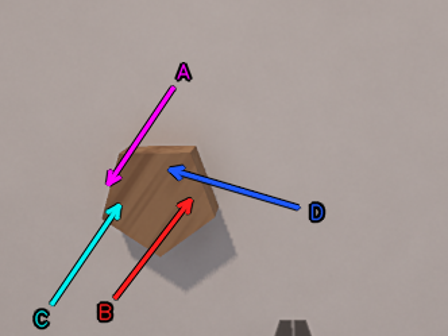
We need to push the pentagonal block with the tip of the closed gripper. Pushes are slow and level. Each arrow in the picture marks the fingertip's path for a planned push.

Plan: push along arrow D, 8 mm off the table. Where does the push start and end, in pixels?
From (297, 207) to (170, 169)

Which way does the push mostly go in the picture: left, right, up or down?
left

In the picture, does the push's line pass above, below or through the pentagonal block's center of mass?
Above it

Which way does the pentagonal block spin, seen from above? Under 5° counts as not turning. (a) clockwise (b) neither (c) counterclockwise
c
